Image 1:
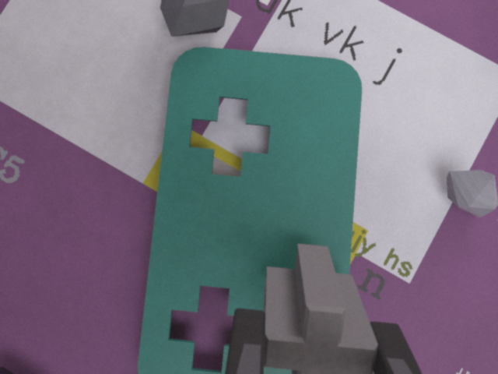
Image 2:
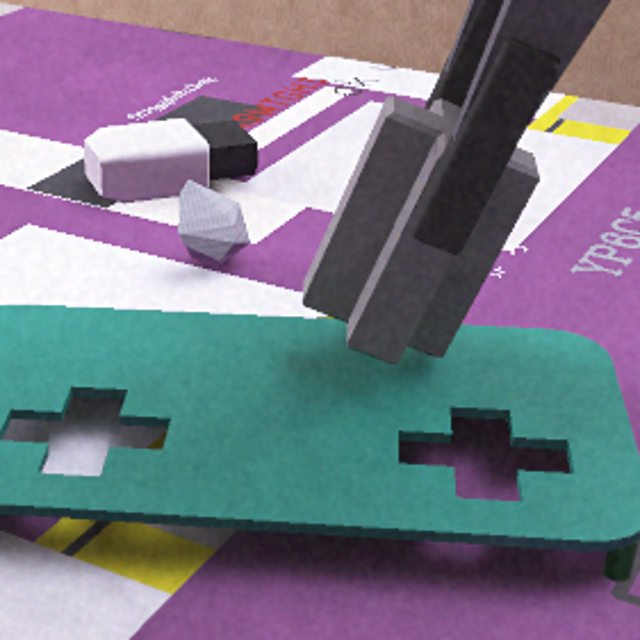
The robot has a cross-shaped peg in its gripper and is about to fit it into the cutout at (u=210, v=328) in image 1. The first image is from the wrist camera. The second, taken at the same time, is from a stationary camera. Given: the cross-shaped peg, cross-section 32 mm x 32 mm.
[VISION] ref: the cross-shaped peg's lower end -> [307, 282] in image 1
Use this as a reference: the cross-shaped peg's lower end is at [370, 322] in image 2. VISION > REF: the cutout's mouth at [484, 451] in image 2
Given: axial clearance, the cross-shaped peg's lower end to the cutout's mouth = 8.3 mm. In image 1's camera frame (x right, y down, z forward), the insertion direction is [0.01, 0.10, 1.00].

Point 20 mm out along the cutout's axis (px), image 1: [204, 343]
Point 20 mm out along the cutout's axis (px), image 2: [497, 359]
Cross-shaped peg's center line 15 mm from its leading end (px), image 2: [401, 261]
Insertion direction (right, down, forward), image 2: [0.00, 0.81, 0.59]
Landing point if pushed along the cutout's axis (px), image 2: [368, 357]
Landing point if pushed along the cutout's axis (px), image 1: [304, 279]

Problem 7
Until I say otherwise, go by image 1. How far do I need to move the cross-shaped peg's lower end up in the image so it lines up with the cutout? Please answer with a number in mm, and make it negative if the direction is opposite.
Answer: -19.3

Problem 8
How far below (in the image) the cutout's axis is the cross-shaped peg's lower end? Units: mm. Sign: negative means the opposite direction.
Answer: -19.3

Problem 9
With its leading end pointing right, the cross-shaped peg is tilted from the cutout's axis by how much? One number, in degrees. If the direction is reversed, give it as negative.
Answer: 2

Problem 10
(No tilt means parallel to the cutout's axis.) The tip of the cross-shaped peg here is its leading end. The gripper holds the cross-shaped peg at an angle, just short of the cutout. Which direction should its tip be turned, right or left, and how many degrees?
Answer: Left, 2 degrees

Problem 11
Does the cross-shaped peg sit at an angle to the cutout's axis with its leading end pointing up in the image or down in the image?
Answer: Up

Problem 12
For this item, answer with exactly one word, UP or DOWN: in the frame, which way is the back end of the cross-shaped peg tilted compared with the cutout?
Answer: DOWN

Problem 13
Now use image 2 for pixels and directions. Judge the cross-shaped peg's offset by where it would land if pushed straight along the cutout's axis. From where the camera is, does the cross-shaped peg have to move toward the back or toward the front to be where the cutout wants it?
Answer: front

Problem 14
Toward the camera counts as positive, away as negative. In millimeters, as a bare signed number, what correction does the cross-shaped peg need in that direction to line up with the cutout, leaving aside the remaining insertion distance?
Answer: 34.0
